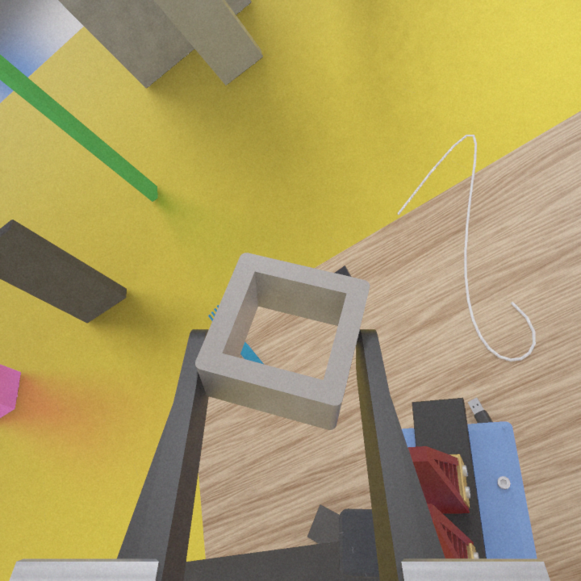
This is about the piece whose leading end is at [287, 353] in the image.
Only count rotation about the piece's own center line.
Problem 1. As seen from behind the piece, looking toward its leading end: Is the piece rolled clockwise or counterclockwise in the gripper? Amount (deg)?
16 deg clockwise
